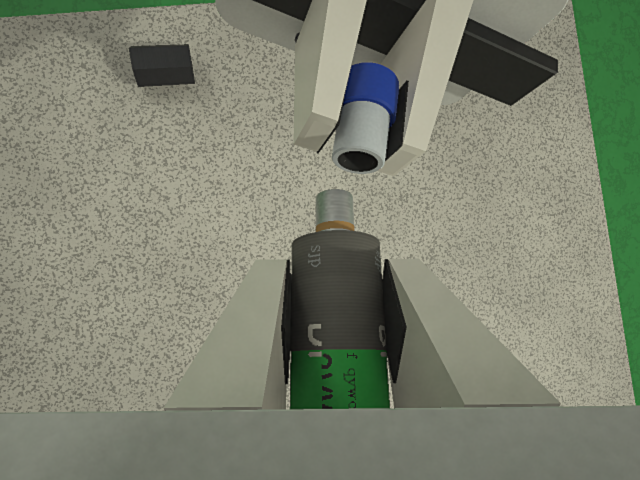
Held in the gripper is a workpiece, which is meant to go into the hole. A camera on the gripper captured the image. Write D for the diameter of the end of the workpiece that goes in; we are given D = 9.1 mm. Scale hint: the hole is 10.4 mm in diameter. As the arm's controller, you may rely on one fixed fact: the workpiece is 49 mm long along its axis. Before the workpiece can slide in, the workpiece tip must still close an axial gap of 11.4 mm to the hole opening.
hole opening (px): [357, 161]
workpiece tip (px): [334, 196]
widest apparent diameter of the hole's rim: 41 px
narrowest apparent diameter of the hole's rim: 21 px
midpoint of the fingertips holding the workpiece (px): [336, 286]
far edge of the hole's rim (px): [355, 171]
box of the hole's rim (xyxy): [337, 150, 378, 171]
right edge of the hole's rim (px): [378, 164]
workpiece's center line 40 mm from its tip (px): [338, 372]
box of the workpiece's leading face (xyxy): [316, 189, 352, 204]
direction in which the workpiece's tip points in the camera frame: [-0.01, -0.95, 0.31]
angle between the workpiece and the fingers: 38°
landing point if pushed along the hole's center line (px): [340, 155]
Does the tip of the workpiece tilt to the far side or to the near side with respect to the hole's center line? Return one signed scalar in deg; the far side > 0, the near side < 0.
1
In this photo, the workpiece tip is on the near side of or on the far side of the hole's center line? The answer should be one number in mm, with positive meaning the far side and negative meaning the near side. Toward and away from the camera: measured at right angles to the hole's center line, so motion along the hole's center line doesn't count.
-2
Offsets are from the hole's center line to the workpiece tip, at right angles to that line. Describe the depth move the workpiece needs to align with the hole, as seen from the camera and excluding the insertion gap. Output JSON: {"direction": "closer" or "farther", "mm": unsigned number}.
{"direction": "farther", "mm": 2}
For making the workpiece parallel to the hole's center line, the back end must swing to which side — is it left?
yes
